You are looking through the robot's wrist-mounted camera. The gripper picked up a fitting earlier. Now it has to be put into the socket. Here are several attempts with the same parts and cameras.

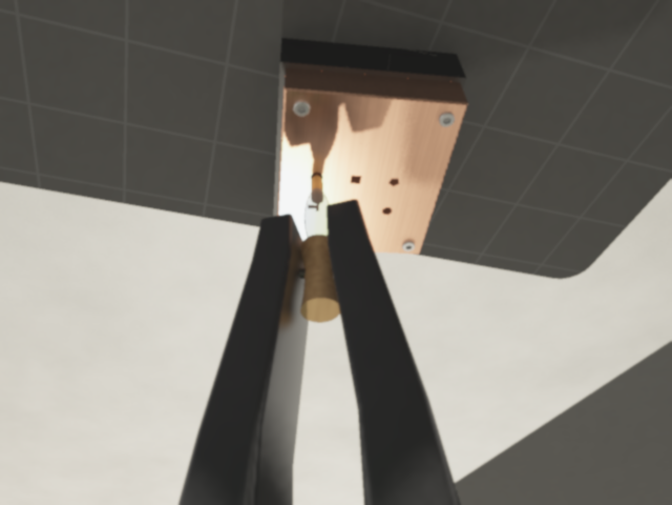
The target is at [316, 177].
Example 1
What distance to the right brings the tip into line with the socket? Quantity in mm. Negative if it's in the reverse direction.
0.0

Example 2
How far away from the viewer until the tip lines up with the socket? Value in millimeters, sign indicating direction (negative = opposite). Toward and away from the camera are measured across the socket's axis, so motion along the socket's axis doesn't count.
0.0

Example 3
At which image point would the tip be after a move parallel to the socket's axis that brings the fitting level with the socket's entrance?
[316, 177]

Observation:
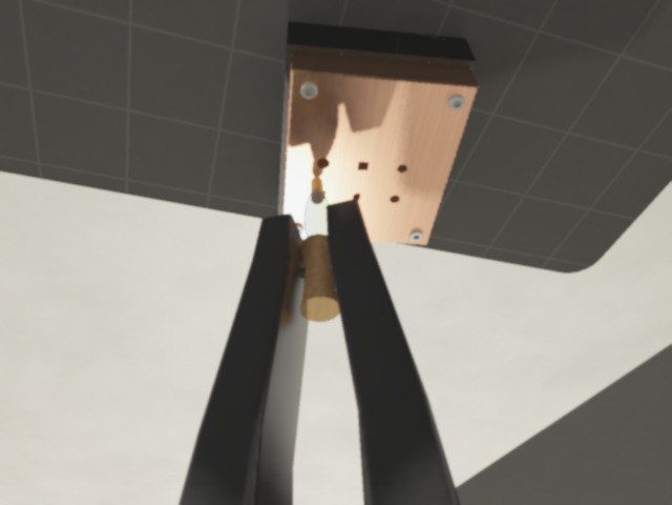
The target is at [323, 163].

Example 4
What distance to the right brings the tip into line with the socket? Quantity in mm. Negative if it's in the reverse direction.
2.4

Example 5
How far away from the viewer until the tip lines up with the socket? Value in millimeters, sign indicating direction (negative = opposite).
-5.7

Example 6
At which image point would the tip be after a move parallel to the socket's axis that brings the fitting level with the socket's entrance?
[316, 177]

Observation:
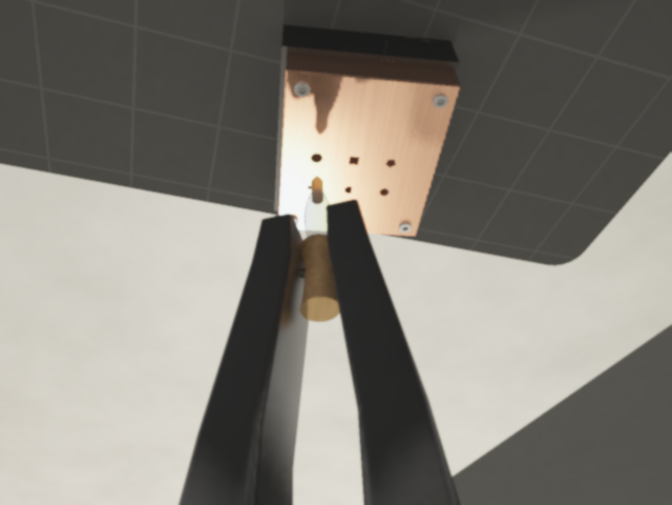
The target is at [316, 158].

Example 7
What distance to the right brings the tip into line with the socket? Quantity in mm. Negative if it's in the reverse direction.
0.0

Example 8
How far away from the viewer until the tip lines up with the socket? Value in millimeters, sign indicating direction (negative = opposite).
0.0

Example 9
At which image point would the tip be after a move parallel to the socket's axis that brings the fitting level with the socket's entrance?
[316, 158]

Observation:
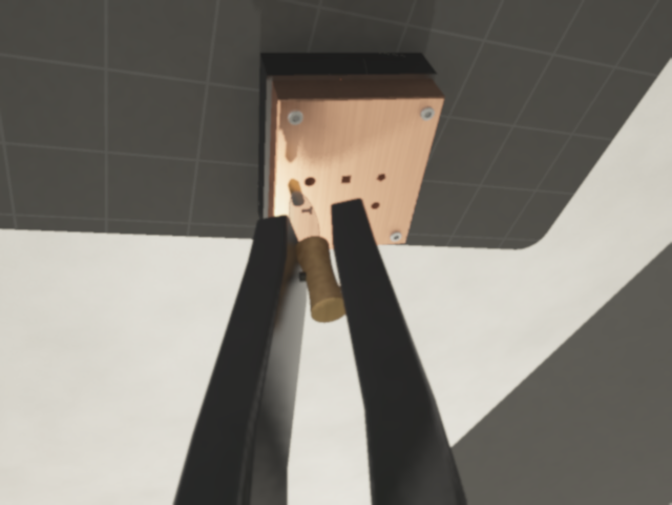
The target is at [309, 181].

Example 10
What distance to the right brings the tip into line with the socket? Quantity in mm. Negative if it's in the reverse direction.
5.6

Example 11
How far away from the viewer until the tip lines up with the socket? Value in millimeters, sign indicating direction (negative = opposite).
6.8

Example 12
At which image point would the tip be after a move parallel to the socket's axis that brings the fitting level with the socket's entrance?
[289, 171]

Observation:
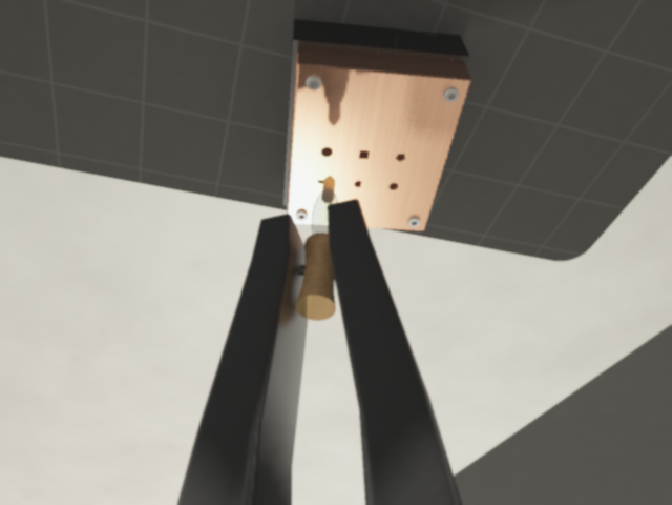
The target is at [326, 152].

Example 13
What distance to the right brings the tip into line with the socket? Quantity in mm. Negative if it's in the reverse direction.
-0.6

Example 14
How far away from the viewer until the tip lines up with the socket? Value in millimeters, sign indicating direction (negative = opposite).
-0.9

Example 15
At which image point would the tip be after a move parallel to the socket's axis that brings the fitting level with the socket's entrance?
[328, 154]

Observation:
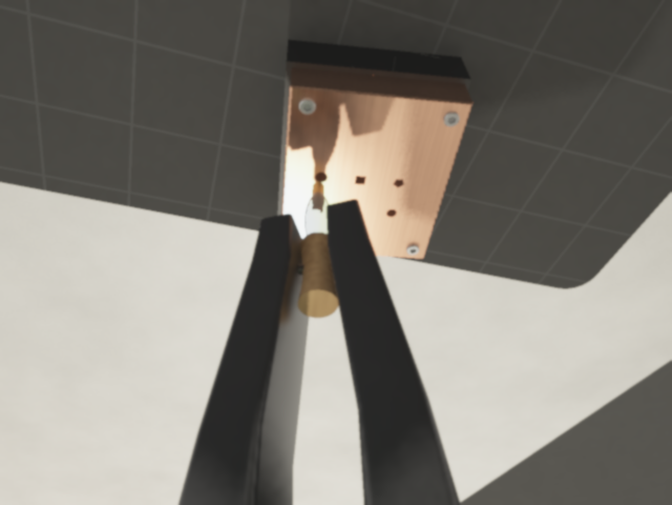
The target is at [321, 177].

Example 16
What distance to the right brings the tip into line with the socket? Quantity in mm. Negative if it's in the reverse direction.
1.1

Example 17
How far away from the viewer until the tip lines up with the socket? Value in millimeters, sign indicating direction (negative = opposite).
-2.4

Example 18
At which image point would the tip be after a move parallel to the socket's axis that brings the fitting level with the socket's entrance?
[318, 183]

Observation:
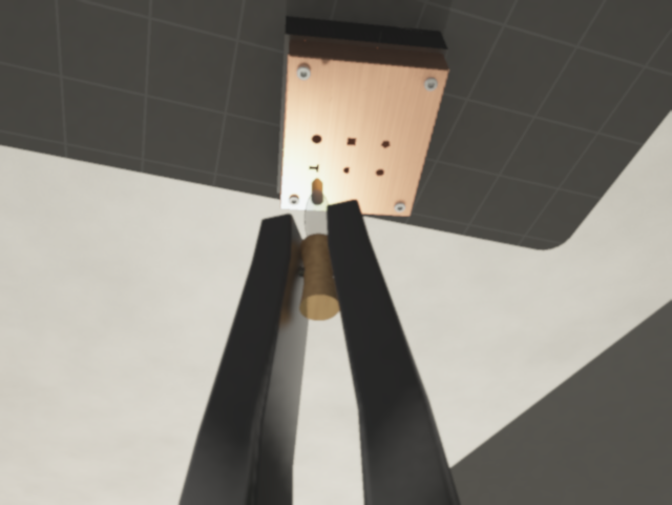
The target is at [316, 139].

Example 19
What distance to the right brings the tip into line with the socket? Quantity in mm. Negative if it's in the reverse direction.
0.3

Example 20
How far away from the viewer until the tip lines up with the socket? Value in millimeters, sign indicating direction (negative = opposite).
2.6

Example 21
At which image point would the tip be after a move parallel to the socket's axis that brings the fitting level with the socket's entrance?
[315, 133]

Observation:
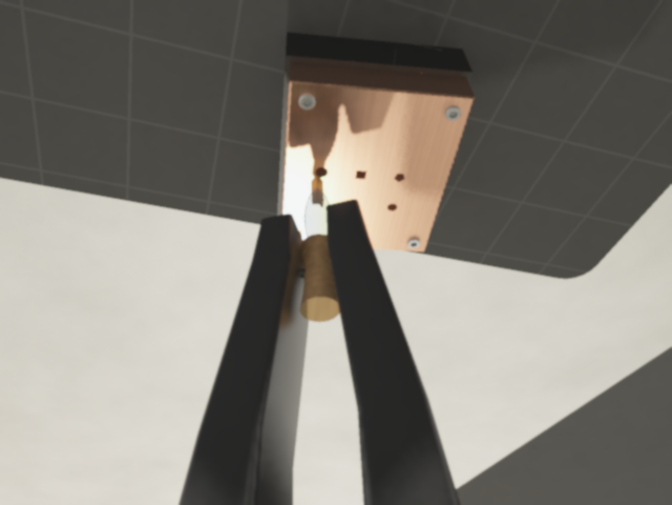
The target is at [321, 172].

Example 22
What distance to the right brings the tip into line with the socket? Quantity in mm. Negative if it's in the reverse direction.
1.6

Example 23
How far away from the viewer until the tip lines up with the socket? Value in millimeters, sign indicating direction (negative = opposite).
-2.3

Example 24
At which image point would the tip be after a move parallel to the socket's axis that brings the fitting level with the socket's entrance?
[317, 177]
